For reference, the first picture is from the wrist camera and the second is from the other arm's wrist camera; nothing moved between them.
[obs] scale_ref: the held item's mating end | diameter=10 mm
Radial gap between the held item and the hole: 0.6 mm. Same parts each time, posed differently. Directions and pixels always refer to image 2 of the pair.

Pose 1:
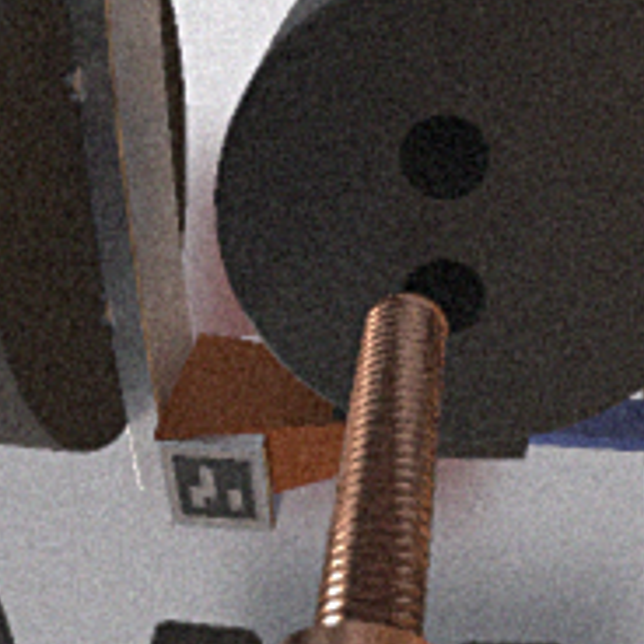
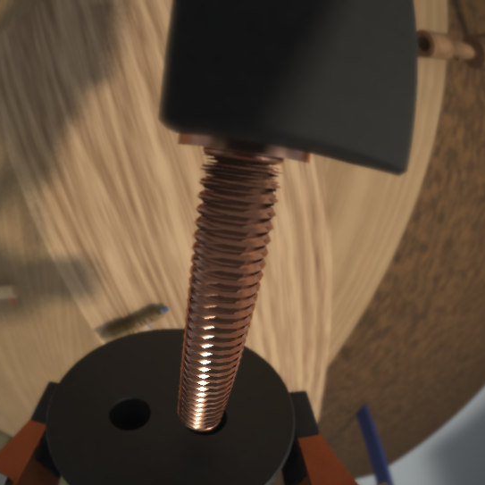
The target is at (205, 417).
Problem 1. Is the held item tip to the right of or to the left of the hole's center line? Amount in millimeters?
Left, 1.2 mm
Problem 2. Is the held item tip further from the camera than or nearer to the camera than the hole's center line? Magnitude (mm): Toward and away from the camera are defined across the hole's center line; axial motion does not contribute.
Nearer, 4.8 mm
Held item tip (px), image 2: (199, 412)
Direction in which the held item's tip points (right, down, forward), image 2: [-0.09, 0.89, 0.46]

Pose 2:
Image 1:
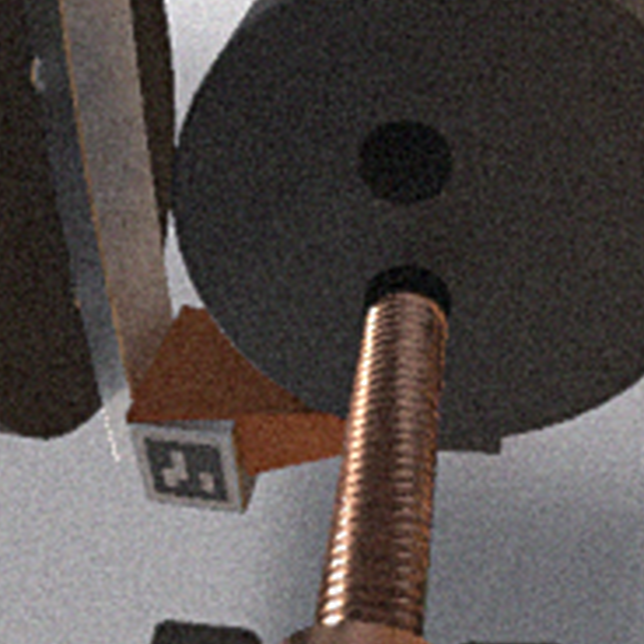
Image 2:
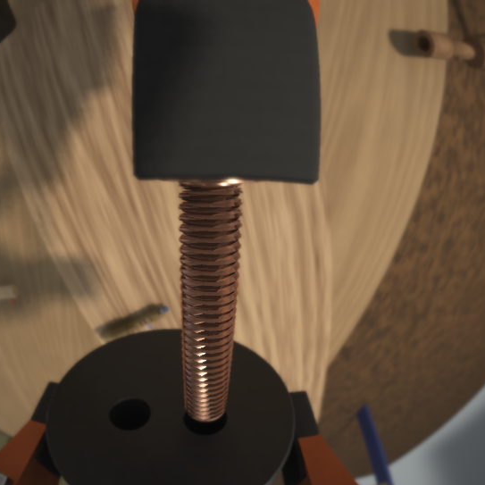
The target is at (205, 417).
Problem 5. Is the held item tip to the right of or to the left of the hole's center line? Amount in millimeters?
0.0 mm
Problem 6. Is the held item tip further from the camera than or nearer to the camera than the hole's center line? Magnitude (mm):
Further, 0.2 mm
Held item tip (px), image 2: (205, 406)
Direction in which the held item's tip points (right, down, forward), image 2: [0.00, 0.92, 0.40]

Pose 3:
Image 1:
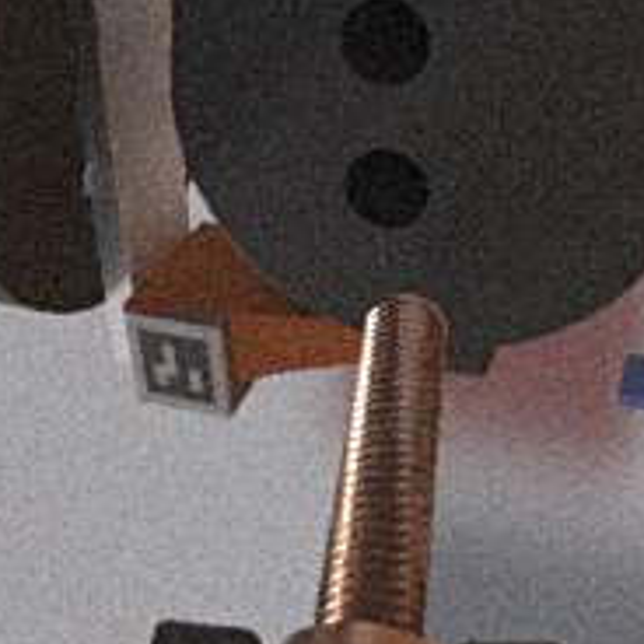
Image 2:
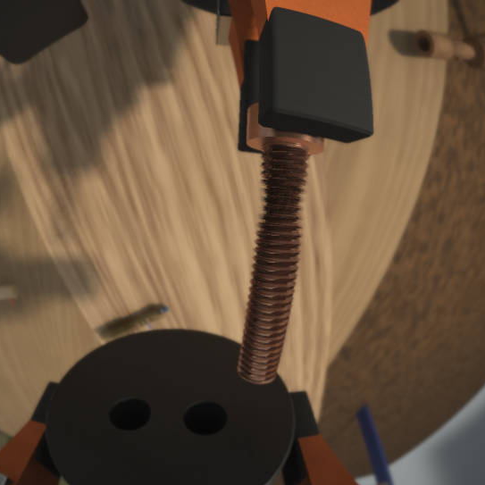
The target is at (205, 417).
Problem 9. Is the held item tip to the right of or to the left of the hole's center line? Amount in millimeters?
Right, 11.2 mm
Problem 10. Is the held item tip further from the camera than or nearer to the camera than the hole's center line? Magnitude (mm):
Further, 7.1 mm
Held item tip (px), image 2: (256, 372)
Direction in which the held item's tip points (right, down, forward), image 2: [-0.06, 0.96, 0.27]

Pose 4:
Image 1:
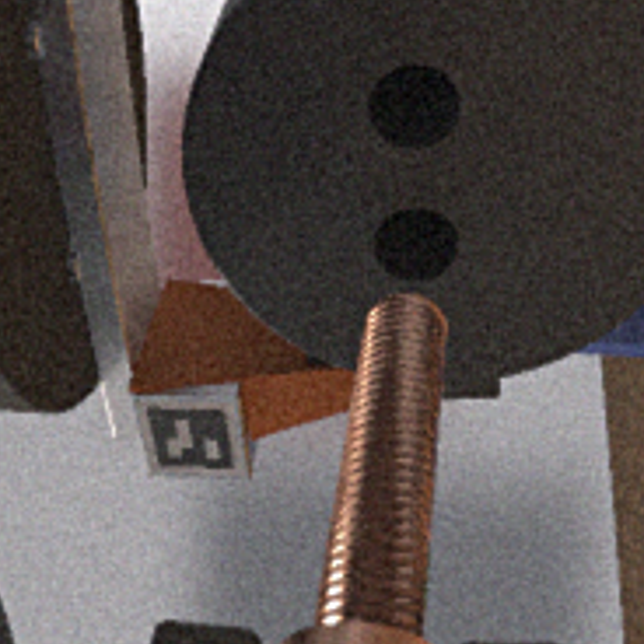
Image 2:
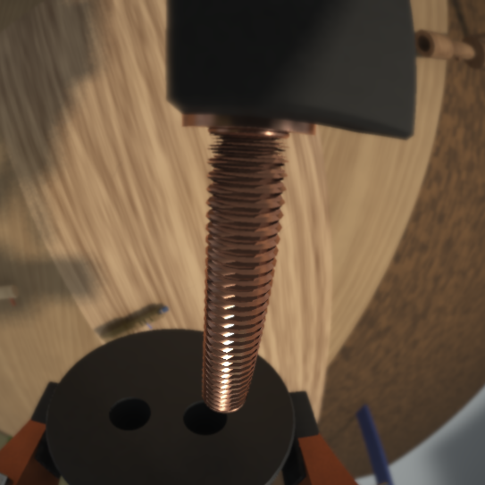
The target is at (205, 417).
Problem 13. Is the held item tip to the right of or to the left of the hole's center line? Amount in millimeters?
Right, 4.1 mm
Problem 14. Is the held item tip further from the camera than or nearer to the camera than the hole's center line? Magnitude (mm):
Nearer, 1.5 mm
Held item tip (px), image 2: (224, 395)
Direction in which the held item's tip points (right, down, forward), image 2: [0.00, 0.86, 0.51]

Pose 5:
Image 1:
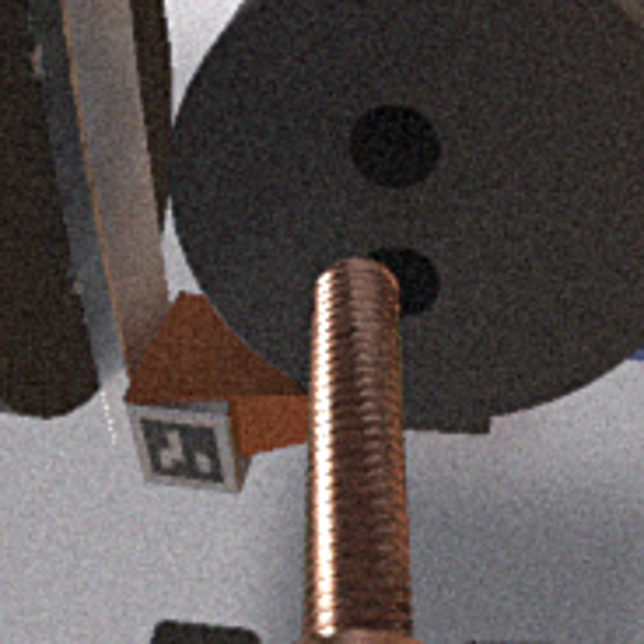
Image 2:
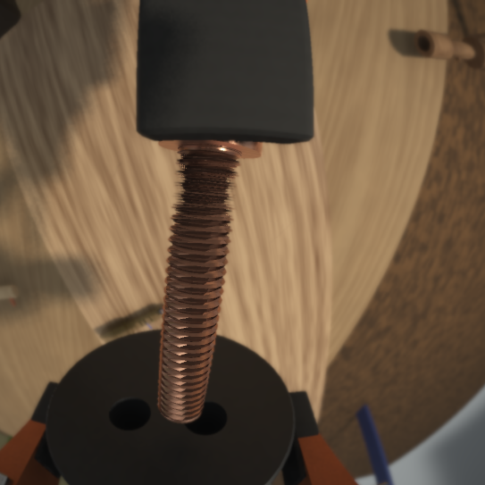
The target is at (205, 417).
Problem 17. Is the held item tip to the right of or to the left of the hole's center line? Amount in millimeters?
Left, 5.8 mm
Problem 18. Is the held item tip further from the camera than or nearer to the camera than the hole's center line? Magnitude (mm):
Nearer, 3.7 mm
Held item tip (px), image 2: (180, 407)
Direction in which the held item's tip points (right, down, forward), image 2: [-0.11, 0.95, 0.30]

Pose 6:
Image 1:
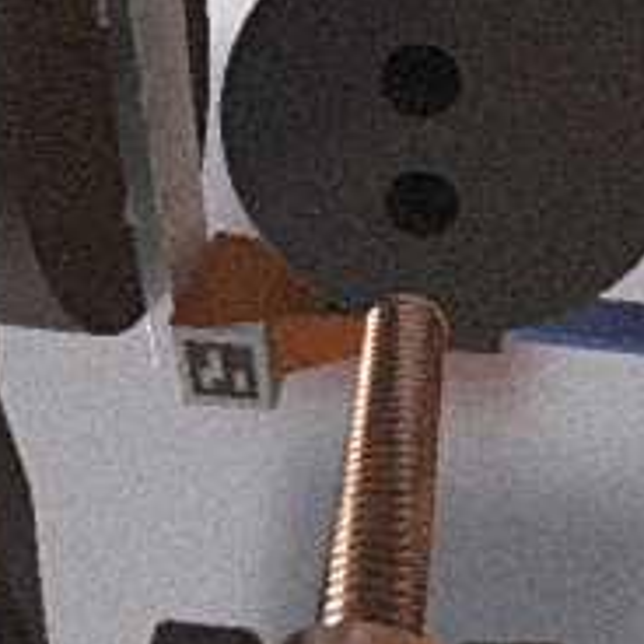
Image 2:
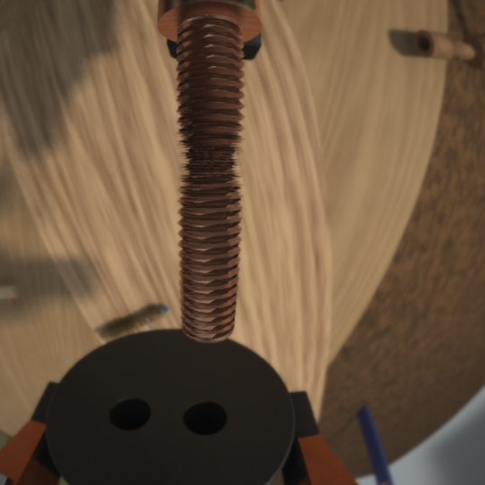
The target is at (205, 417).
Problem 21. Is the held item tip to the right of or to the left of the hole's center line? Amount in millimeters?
0.0 mm
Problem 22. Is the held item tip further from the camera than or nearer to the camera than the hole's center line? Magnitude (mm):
0.0 mm
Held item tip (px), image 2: (208, 327)
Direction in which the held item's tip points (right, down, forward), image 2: [0.00, 0.92, 0.40]
